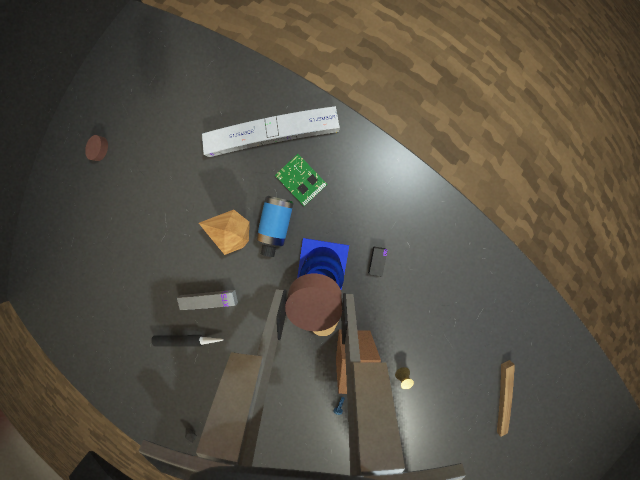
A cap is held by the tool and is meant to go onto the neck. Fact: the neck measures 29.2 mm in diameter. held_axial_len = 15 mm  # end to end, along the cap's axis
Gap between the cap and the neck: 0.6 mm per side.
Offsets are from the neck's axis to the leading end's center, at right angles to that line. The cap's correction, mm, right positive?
3.6 mm
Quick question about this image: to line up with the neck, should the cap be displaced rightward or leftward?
It should be displaced rightward.
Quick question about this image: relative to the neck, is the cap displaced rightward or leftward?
It's displaced leftward.
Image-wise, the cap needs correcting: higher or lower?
Lower
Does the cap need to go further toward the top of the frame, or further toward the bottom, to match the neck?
Further toward the bottom
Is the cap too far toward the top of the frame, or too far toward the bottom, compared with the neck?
Too far toward the top
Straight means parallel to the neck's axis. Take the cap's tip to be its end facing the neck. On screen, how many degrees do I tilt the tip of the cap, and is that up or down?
18°, down
